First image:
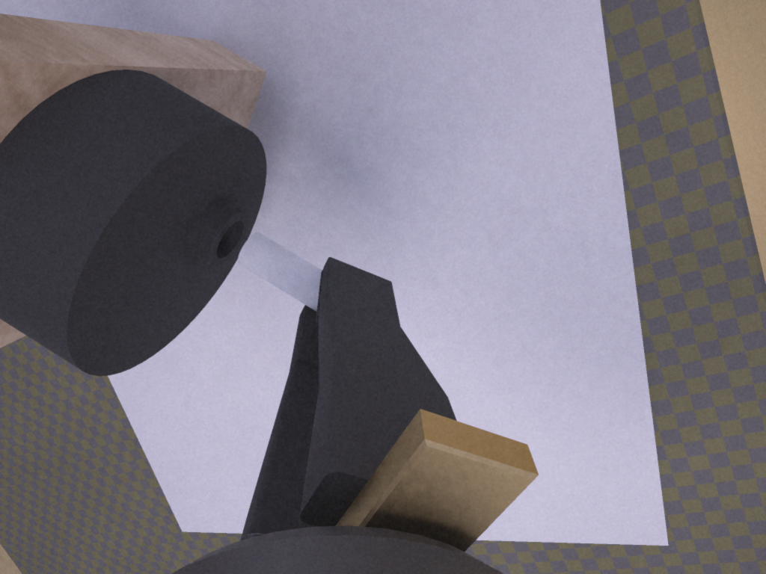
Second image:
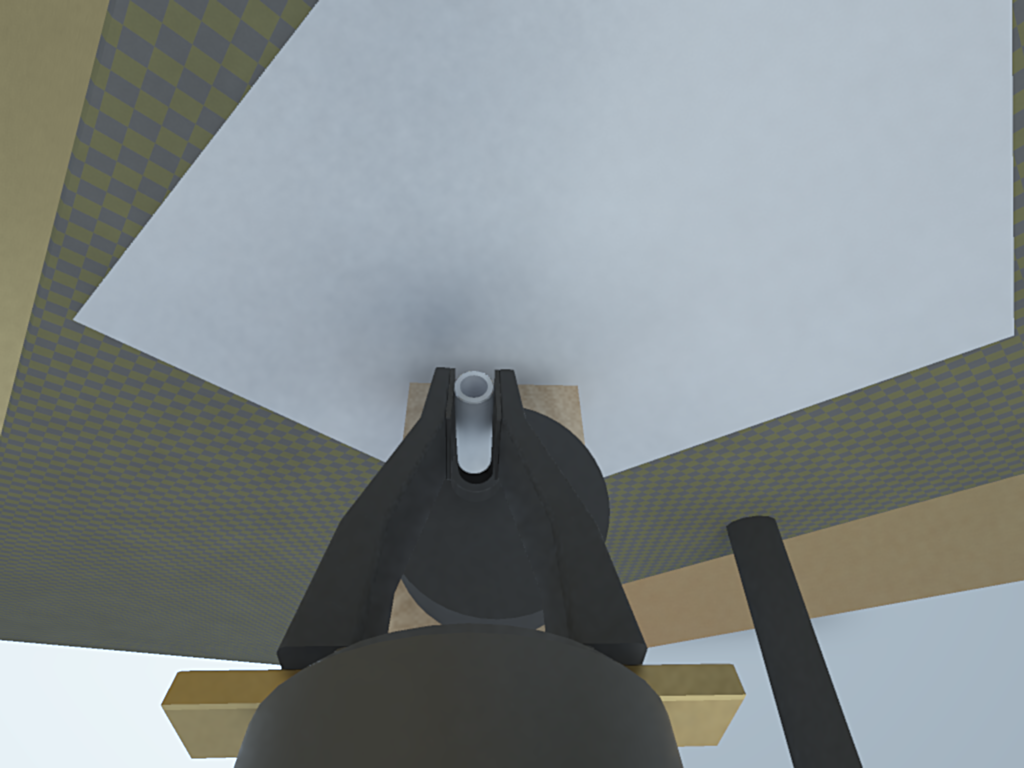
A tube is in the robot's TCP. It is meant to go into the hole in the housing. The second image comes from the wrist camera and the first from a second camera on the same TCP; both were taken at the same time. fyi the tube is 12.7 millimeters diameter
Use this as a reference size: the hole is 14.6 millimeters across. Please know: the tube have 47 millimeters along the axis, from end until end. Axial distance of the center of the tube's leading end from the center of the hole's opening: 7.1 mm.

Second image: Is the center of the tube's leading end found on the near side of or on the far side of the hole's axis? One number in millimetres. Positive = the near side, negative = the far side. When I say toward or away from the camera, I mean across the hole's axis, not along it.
0
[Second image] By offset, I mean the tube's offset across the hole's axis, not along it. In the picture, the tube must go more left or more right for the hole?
More right
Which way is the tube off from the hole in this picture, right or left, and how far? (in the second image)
Left, 1 mm
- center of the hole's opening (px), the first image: [230, 239]
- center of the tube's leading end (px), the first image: [249, 248]
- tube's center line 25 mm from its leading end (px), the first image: [312, 286]
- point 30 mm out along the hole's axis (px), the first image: [306, 285]
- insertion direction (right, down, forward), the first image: [-0.86, -0.51, 0.07]
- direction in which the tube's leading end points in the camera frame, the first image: [-0.86, -0.51, 0.07]
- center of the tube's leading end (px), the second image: [474, 458]
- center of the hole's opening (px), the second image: [476, 467]
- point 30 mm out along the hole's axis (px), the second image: [476, 427]
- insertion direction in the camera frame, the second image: [-0.06, 0.60, 0.80]
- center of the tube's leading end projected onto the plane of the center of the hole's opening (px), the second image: [474, 466]
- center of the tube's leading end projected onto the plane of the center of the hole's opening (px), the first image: [231, 237]
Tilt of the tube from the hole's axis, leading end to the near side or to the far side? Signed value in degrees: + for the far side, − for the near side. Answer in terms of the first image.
0
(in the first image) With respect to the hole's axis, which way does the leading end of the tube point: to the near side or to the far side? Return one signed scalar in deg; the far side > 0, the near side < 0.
0
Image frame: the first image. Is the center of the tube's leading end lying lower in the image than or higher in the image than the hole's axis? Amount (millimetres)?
higher, 1 mm
